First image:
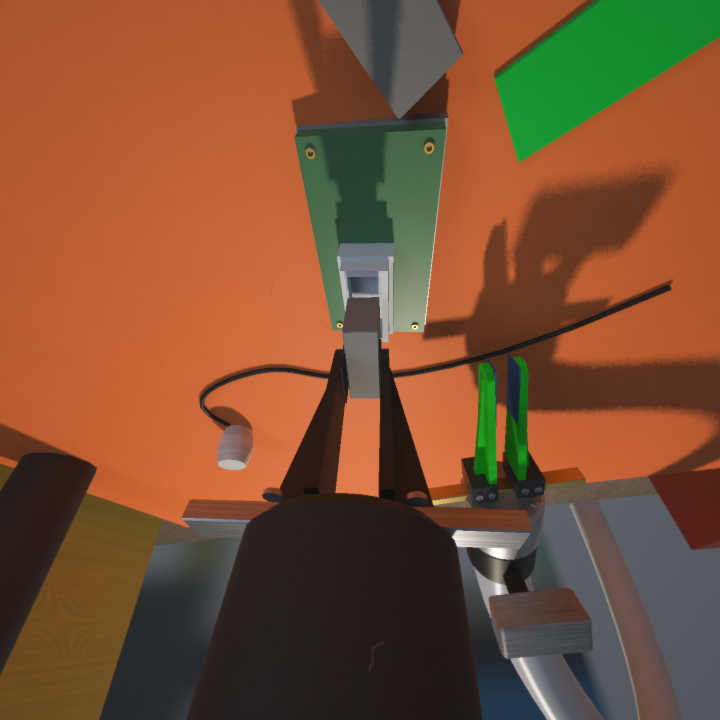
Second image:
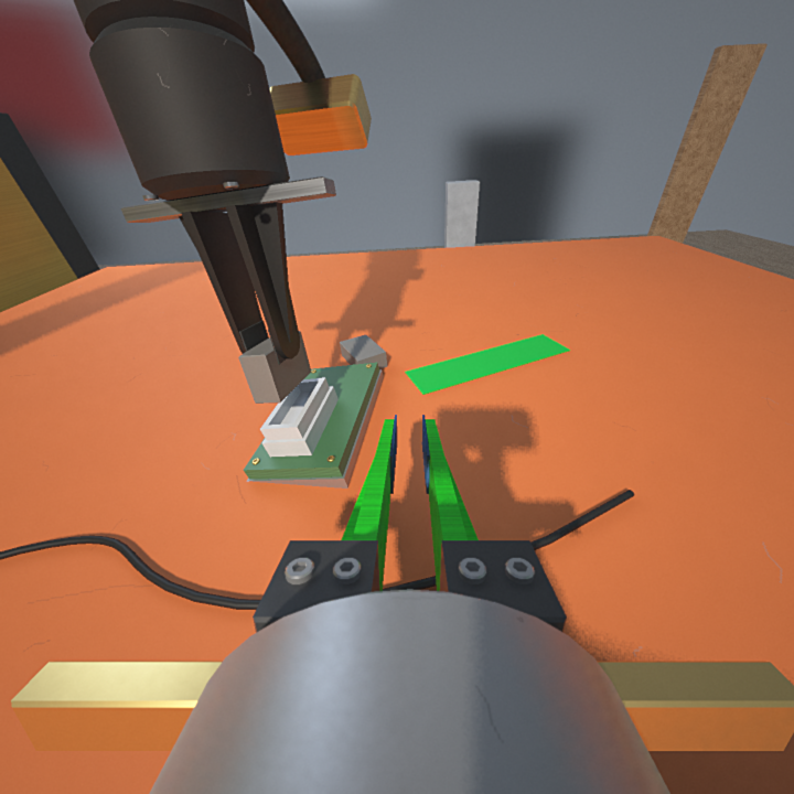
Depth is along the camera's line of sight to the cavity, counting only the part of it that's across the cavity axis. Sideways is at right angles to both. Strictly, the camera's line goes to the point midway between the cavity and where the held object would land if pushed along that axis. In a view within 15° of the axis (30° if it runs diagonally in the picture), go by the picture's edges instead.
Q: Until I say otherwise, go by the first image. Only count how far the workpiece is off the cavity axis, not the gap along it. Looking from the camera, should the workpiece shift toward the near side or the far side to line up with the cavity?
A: Near side
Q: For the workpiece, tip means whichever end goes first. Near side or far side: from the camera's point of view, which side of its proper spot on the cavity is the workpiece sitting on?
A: Far side
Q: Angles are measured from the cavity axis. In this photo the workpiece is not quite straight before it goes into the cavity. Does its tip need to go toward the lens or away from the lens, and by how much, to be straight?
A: Toward the lens, 10°
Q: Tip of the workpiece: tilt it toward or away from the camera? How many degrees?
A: Toward, 10°
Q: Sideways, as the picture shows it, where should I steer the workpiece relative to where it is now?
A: Further left
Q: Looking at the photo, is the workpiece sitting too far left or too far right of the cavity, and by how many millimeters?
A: Too far right, 1.0 mm
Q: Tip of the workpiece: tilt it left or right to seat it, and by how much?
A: Right by 2°
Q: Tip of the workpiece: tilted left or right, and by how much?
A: Left by 2°
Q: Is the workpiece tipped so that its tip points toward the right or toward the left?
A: Its tip points toward the left.
